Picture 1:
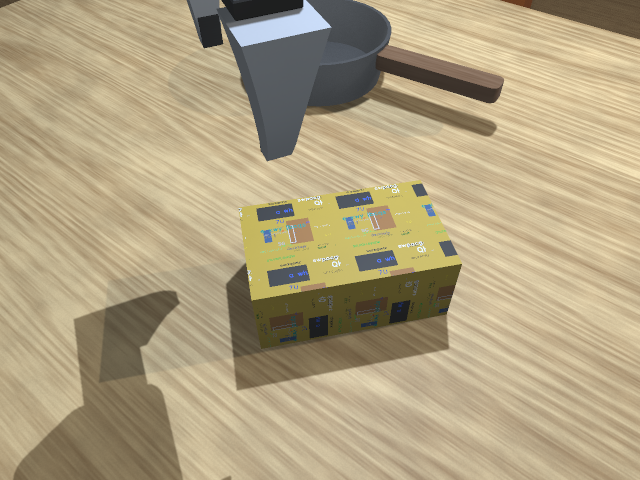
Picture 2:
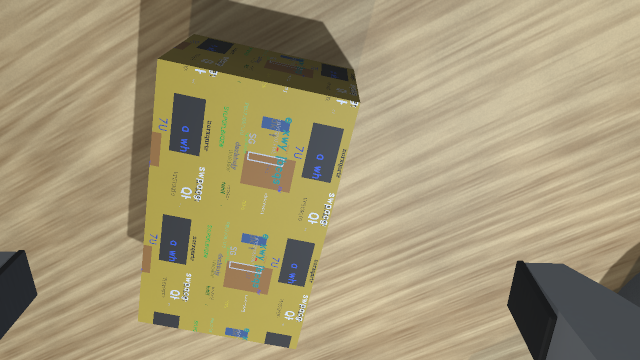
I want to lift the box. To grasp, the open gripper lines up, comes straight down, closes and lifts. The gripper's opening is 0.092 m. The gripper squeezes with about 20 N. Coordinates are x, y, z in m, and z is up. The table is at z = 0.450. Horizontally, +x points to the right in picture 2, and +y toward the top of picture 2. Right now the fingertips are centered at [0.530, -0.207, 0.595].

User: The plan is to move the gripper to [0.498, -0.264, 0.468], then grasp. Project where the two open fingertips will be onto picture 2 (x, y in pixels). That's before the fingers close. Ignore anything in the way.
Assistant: [139, 209] and [333, 213]

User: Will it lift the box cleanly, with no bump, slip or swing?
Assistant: Yes

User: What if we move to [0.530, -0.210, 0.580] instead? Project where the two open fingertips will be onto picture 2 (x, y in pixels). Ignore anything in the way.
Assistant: [72, 239] and [486, 248]
